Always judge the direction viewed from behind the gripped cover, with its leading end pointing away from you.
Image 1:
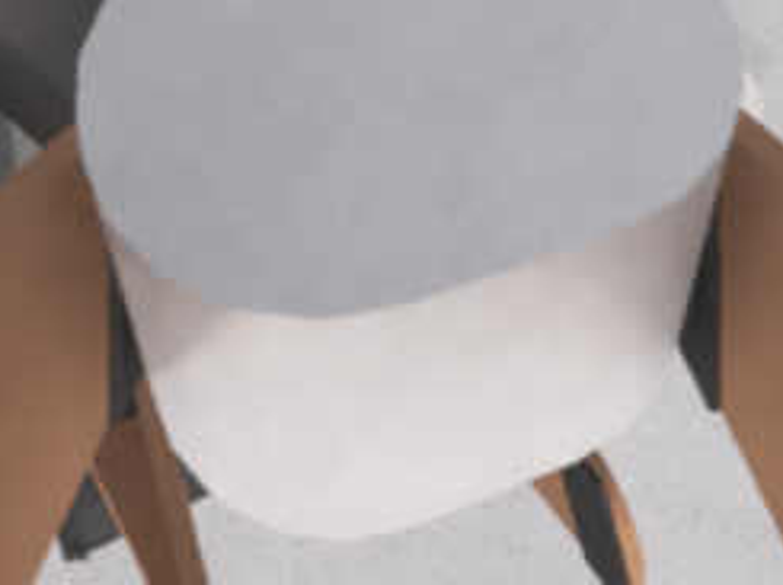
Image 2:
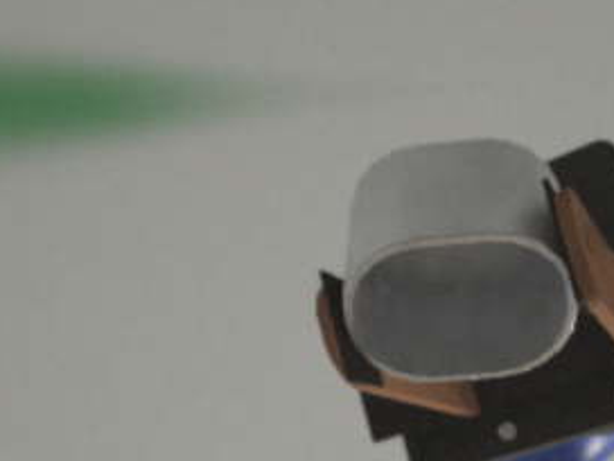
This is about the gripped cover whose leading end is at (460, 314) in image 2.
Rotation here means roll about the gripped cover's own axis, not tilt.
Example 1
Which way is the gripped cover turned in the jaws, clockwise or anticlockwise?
anticlockwise
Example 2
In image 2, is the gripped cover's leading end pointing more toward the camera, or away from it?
toward
